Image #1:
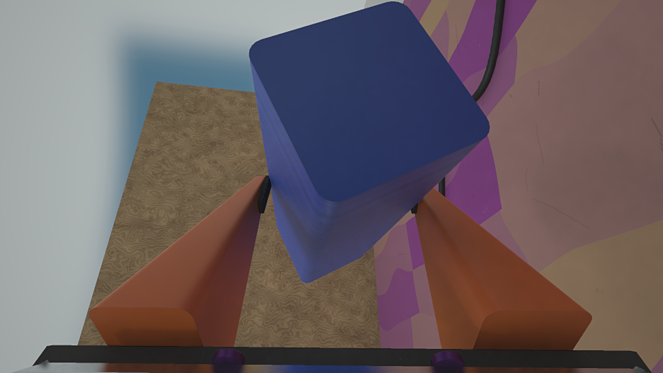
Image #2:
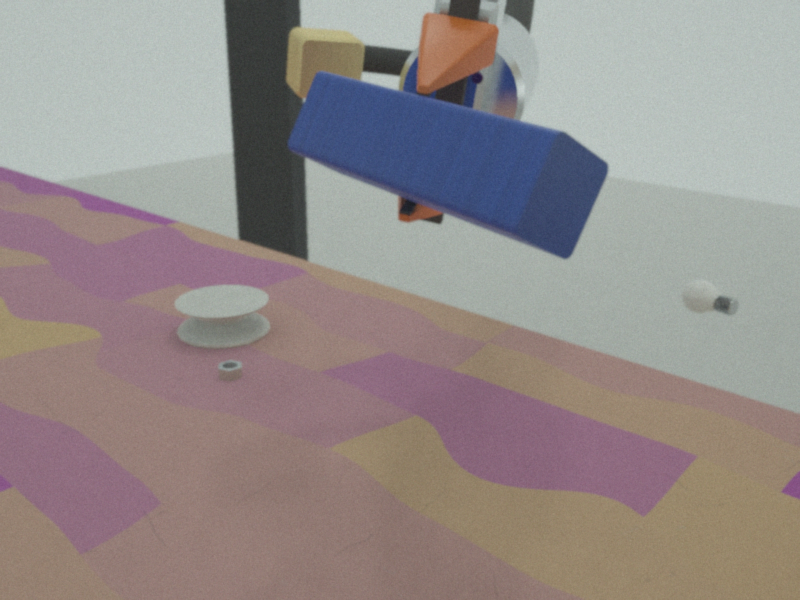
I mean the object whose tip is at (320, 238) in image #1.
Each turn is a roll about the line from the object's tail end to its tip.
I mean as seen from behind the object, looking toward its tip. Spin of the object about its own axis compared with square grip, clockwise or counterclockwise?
counterclockwise

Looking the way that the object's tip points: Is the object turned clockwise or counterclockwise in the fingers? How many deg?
26.8° counterclockwise
